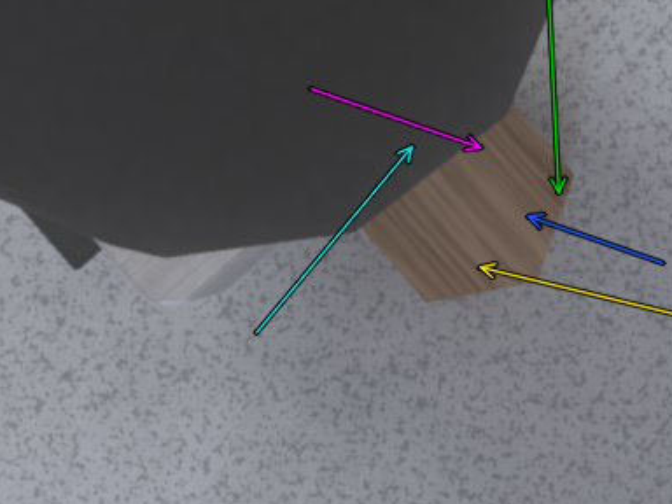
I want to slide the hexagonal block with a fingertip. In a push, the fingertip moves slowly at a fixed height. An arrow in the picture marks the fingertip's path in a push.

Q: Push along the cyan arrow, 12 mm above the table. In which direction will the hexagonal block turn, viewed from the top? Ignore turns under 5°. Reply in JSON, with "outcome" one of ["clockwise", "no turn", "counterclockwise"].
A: {"outcome": "clockwise"}
